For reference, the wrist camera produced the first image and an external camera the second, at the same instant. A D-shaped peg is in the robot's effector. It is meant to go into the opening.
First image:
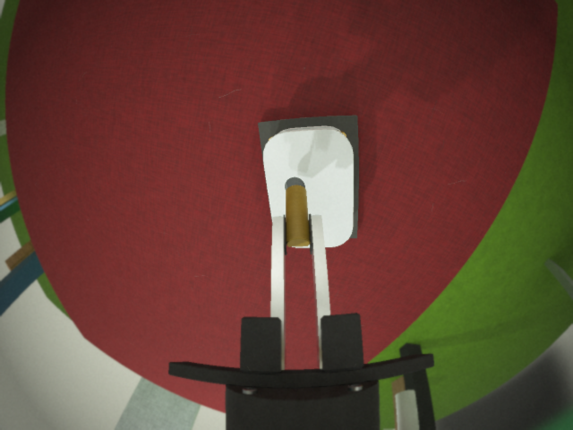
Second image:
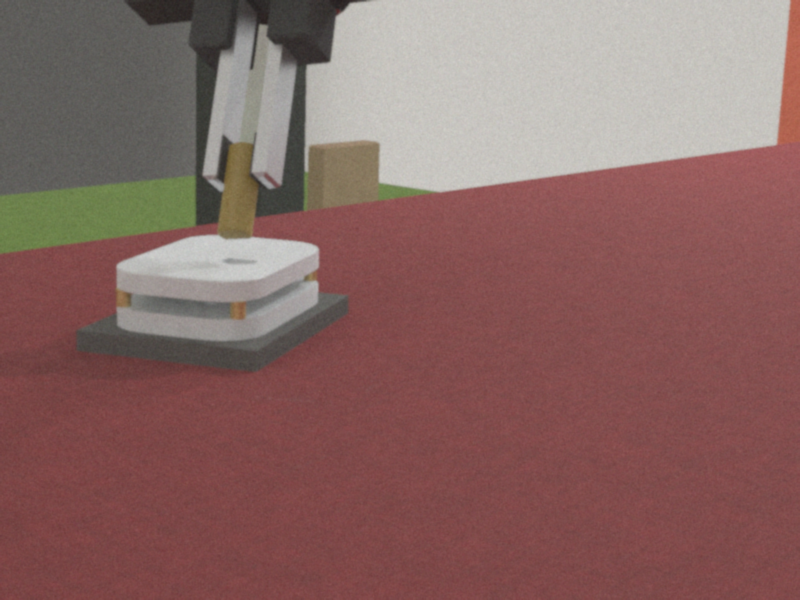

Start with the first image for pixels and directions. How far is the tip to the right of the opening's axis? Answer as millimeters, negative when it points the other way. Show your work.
Tip at (295, 191), opening at (294, 186)
Gap along the axis ≈ 8.5 mm
Pushed straight in, it lands at (297, 185)
Its miss has a component of 2.3 px right
Scale that way ≈ 1.7 px/mm
Offset = 2.3 / 1.7 = 1.4 mm
So: +1.4

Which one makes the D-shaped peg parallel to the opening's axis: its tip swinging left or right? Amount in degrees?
Right, 16°

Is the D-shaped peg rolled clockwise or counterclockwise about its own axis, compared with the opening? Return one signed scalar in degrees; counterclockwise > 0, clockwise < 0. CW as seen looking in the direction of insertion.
-5

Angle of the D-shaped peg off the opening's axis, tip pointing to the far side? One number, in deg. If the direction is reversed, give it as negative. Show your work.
Tip at (295, 191)
30 mm back along its center line: (298, 239)
If it were straight, that would be at (288, 216)
The difference has a component of 24.0 px to the far side
At about 1.85 px/mm, that's 24.0 / 1.85 = 13.0 mm
Its back end leans asin(13.0 / 30) = 26° that way, so its tip points to the near side
So: -26

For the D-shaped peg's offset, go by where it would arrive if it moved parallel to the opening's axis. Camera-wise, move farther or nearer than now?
Farther
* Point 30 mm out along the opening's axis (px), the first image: (287, 208)
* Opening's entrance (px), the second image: (239, 261)
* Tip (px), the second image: (234, 236)
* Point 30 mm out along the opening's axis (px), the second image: (240, 173)
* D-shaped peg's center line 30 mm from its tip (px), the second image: (245, 155)
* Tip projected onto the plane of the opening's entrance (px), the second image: (234, 260)
